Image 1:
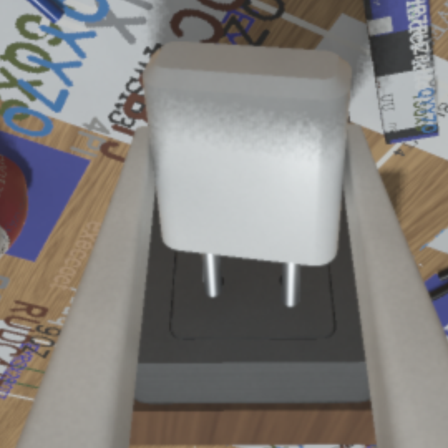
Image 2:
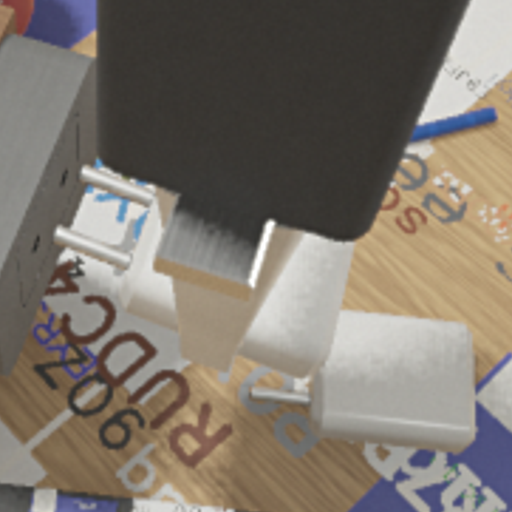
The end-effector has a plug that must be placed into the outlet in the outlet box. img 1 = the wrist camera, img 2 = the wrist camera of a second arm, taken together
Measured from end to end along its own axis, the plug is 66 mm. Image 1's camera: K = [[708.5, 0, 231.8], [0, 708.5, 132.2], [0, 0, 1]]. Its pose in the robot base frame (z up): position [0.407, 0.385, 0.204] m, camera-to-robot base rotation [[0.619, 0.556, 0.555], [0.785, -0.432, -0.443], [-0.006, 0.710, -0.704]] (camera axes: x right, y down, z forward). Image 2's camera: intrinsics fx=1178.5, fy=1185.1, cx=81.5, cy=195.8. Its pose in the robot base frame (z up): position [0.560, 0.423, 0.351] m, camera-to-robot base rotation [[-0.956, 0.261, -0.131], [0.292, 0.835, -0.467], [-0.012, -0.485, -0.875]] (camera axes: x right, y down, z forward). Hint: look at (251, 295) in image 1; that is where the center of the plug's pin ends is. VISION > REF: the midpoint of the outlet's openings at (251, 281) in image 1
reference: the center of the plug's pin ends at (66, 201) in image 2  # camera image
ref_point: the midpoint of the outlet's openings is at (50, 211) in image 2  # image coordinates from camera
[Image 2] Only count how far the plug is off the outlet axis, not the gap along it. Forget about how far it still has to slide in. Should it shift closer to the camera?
No
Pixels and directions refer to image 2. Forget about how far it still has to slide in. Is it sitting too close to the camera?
Yes
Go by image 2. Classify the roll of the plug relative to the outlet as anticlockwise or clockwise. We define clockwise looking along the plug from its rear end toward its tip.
Clockwise
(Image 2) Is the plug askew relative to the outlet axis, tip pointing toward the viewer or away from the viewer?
Toward
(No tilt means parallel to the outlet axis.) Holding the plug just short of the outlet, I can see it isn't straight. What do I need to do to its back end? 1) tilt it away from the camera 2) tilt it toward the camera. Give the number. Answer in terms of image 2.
2
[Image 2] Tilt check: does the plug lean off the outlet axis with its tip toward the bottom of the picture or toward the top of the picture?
Up
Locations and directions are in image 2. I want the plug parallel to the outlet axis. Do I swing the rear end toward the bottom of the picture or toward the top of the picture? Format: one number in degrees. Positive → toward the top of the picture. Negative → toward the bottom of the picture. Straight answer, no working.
+4
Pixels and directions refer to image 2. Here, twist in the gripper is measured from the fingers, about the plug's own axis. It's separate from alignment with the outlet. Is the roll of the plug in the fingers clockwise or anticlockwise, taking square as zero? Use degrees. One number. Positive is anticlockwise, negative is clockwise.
-10
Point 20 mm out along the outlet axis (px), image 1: (251, 233)
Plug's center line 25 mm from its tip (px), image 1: (249, 220)
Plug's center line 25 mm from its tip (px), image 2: (167, 240)
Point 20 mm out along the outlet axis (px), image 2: (129, 236)
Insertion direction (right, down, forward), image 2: [-0.94, -0.29, 0.17]
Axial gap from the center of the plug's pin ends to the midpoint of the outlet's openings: 4.4 mm
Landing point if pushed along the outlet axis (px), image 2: (49, 196)
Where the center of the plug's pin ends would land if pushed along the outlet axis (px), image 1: (251, 305)
